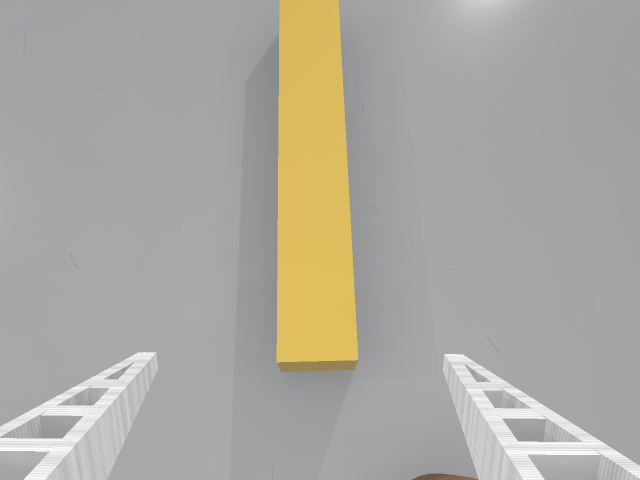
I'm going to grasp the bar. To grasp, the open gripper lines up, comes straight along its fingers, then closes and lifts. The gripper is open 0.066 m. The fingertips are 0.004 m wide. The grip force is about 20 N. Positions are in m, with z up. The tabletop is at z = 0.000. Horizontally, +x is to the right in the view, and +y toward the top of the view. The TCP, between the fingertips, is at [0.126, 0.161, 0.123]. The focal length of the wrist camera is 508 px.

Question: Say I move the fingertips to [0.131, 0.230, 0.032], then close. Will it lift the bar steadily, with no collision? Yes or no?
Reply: No
